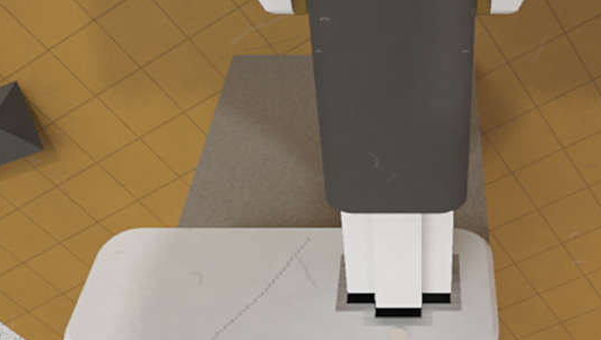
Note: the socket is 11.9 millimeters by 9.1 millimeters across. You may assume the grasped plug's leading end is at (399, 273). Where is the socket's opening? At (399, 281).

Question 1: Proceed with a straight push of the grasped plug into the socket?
Yes. It's lined up and straight, so push it straight in.
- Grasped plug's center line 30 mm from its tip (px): (394, 46)
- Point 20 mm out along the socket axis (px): (395, 144)
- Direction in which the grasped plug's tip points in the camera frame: [0.00, 0.76, 0.65]
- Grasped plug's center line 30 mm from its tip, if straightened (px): (394, 46)
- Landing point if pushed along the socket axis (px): (400, 281)
